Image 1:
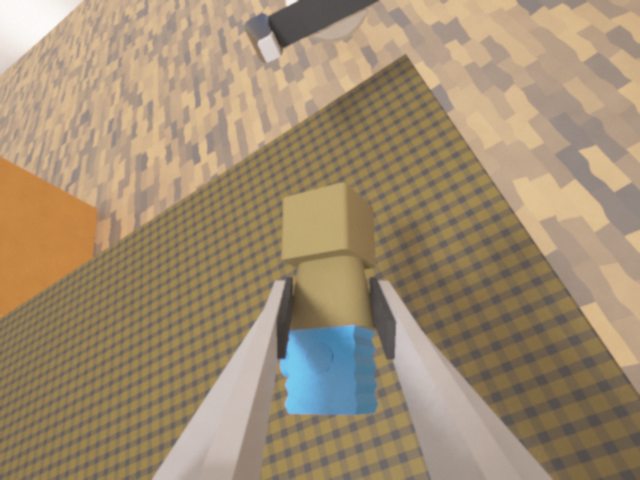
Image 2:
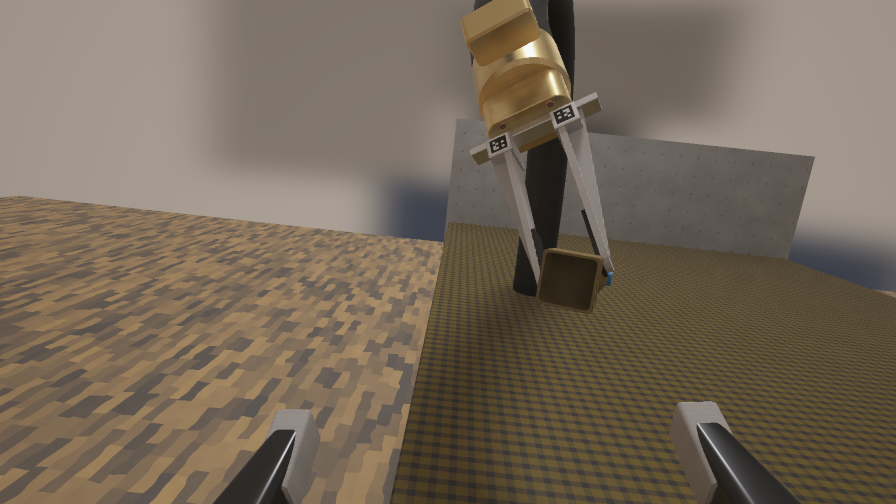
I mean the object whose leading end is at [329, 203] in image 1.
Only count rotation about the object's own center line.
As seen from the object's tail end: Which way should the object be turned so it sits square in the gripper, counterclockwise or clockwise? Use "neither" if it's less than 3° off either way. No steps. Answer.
clockwise

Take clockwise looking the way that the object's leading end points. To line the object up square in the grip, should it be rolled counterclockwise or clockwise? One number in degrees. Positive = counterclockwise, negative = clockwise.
-30

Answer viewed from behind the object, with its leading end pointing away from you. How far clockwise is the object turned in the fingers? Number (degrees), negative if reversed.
-30

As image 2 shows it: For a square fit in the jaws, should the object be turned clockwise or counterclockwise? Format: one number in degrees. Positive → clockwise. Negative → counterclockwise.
-30
